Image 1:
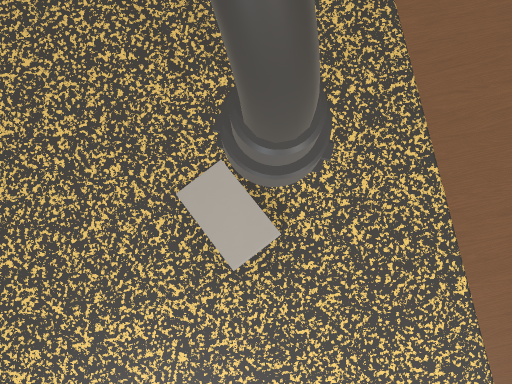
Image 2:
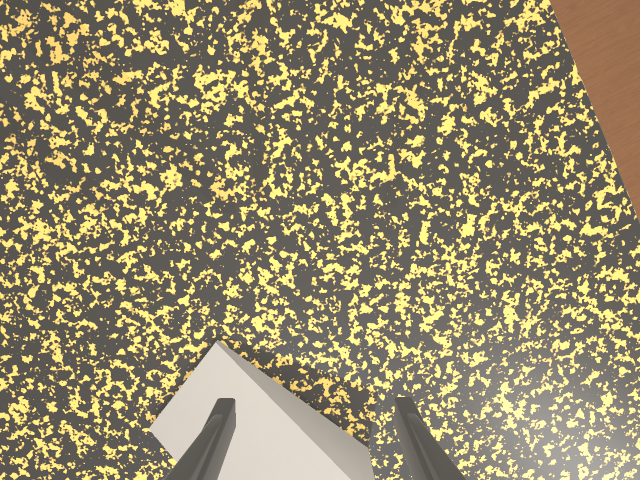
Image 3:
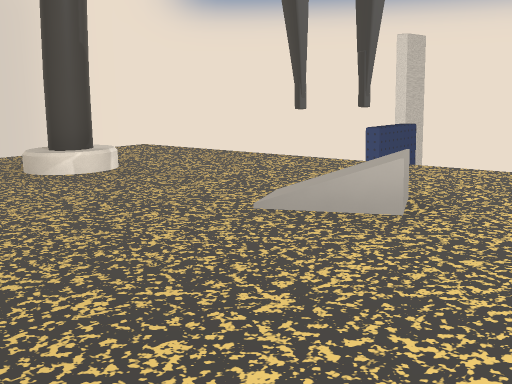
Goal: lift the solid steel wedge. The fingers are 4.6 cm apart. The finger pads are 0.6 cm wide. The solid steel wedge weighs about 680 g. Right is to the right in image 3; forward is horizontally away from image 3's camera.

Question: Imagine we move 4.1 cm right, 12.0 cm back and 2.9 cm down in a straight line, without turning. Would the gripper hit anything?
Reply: No.
